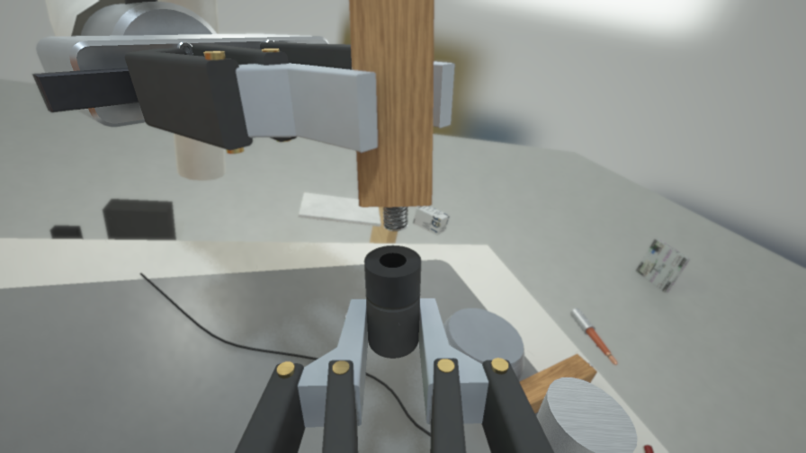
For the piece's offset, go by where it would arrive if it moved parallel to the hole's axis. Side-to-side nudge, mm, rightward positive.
-1.0 mm

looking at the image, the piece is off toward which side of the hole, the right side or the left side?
the right side

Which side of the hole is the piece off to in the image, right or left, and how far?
Right, 1.0 mm

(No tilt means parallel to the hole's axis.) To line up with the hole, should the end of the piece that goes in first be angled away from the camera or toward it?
away

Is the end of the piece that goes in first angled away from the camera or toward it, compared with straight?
toward

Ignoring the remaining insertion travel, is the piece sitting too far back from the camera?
Yes.

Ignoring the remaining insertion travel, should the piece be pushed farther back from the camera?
No.
